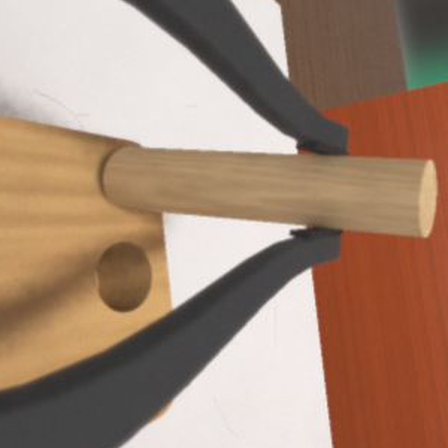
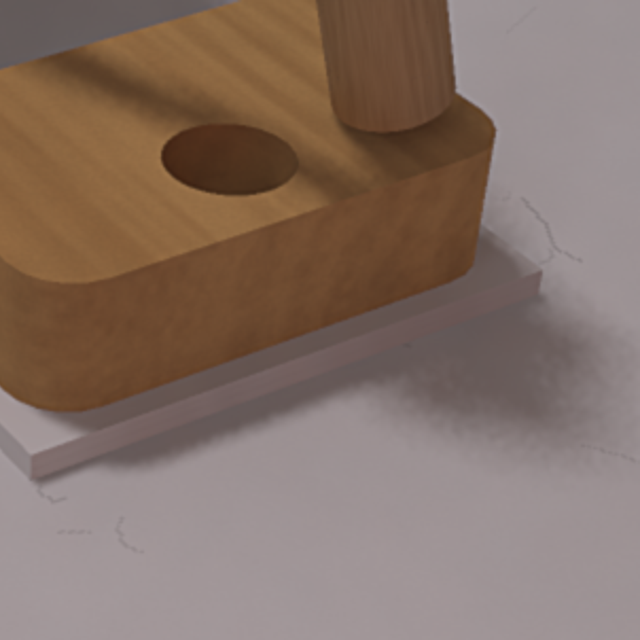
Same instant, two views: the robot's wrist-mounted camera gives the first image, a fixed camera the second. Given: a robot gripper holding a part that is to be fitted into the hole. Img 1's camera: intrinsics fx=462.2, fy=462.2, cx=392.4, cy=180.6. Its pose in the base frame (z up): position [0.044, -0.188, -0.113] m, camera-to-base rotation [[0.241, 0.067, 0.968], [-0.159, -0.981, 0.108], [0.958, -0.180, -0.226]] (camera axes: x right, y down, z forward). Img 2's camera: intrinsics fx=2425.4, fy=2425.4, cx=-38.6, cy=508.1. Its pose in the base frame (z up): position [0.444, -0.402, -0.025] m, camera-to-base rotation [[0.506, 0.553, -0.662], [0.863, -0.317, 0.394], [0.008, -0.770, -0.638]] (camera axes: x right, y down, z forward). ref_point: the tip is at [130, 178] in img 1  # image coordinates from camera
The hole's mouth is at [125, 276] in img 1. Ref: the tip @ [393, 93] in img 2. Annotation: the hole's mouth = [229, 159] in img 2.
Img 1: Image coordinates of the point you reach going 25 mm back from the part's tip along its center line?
[193, 182]

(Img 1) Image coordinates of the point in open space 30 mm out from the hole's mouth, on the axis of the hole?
[206, 263]

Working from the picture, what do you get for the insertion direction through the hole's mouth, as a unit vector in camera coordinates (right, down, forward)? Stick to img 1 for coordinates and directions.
[-0.96, 0.18, 0.23]

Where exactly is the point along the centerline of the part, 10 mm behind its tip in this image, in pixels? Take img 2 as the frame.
[387, 44]

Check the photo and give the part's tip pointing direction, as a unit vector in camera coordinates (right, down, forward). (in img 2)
[0.22, 0.70, 0.68]

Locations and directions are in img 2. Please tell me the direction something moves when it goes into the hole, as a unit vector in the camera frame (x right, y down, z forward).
[-0.01, 0.77, 0.64]

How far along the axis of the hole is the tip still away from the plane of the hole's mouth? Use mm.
4.0 mm

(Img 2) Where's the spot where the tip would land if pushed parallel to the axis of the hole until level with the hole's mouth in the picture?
[390, 114]

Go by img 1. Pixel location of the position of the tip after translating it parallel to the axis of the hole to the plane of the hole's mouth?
[120, 180]

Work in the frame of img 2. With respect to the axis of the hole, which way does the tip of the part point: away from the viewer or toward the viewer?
Away

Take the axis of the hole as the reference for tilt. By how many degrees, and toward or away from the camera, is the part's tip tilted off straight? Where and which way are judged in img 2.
7.0 degrees, away from the camera.

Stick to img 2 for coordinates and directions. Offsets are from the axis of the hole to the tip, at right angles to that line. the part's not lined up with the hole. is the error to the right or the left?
to the right

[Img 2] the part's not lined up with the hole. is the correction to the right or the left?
to the left

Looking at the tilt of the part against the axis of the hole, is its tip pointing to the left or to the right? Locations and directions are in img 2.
Right

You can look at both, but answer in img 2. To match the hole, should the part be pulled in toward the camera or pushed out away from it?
Pulled in

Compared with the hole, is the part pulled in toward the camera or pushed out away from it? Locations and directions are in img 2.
Pushed out

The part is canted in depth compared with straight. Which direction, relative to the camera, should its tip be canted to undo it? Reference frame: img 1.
Toward the camera

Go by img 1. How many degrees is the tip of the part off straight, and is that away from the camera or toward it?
4.3°, away from the camera
